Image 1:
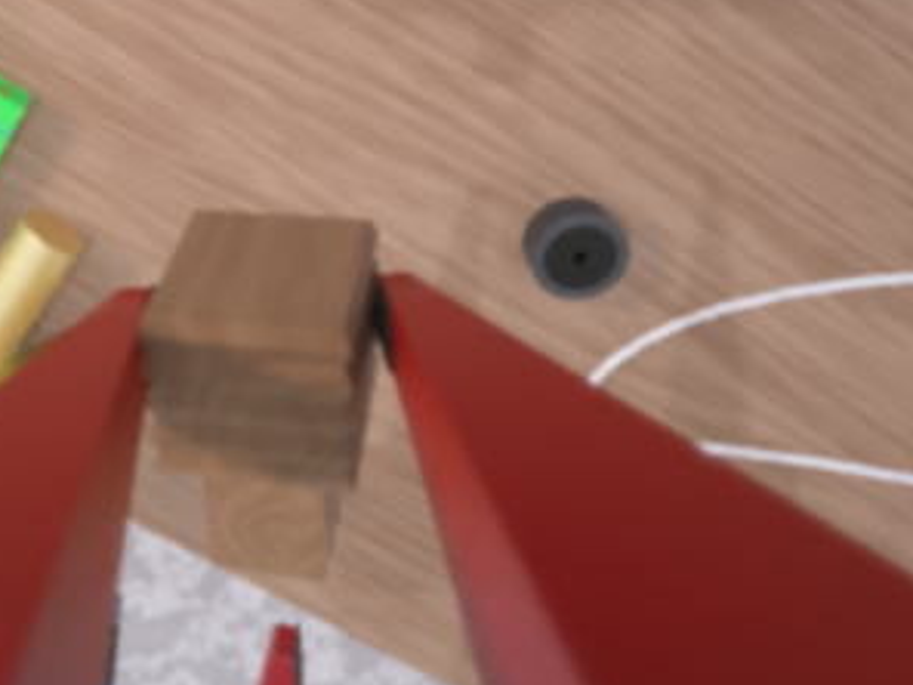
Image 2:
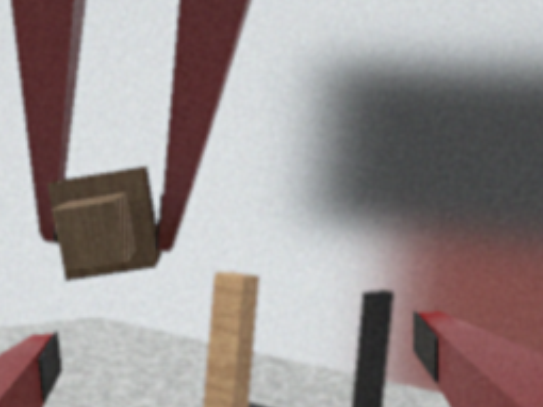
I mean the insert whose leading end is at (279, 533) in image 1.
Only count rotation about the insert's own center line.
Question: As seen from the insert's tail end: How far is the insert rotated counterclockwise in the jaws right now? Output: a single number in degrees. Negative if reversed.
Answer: -13
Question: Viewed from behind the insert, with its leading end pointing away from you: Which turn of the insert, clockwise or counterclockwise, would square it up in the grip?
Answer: counterclockwise
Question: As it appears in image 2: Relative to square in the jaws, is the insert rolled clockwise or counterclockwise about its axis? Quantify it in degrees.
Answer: counterclockwise, 13°
